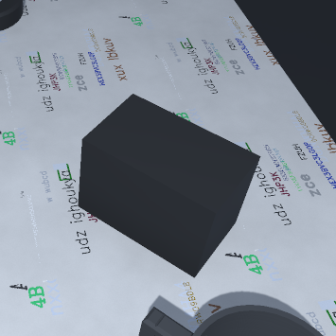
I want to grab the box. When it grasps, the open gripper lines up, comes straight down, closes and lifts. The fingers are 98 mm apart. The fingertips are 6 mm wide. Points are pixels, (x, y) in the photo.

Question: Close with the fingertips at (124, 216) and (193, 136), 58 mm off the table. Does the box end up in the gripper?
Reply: Yes
